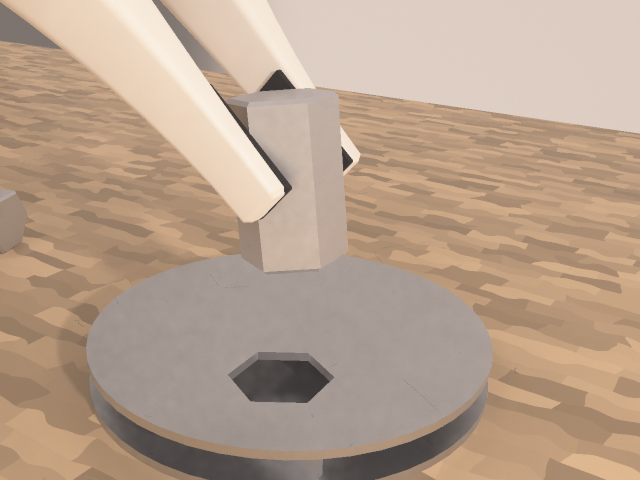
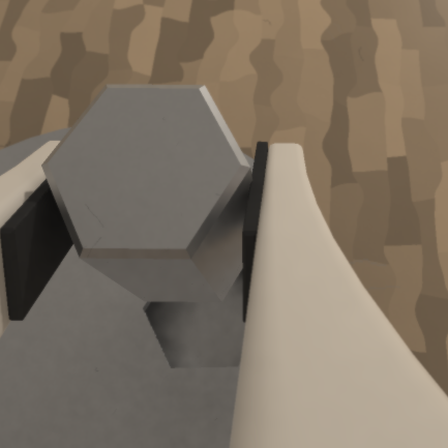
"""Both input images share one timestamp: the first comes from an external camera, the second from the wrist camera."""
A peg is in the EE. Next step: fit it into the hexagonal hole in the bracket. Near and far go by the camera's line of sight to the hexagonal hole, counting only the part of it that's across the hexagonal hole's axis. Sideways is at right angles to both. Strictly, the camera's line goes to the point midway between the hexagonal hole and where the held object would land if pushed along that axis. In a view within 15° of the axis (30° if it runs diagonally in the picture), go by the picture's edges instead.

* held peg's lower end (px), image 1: (295, 258)
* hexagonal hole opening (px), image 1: (281, 375)
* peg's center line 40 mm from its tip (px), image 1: (283, 125)
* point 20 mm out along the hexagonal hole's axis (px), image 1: (282, 321)
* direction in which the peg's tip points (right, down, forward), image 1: [0.07, 0.95, 0.30]
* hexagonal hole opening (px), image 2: (207, 307)
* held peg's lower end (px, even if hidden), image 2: (189, 235)
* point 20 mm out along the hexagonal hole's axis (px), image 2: (198, 285)
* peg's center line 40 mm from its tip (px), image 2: (155, 180)
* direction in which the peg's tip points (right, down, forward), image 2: [-0.01, 0.44, 0.90]
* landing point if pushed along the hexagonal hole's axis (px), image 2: (208, 290)
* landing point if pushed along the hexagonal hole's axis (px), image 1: (292, 380)
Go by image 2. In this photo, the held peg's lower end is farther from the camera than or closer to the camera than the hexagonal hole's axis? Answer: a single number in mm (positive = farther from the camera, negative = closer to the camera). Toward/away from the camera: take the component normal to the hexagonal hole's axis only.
+4.0
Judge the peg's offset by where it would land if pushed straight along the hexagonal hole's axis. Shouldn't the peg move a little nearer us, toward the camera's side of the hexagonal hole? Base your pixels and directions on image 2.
Yes
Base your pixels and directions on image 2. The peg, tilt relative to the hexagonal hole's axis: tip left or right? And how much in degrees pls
right, 3 degrees
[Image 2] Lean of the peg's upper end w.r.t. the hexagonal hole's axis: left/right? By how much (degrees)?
left, 3 degrees
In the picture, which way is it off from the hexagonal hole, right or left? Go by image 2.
right
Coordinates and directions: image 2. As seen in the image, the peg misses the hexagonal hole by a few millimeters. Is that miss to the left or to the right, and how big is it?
To the right, 1.9 mm
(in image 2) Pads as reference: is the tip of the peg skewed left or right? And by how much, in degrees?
0 degrees
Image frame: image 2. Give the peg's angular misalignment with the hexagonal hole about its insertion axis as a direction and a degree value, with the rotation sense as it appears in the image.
clockwise 2 deg
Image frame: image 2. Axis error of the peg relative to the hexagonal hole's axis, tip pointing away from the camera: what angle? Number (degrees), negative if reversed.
+7
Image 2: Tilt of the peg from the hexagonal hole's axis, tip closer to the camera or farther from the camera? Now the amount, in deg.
farther, 7 degrees
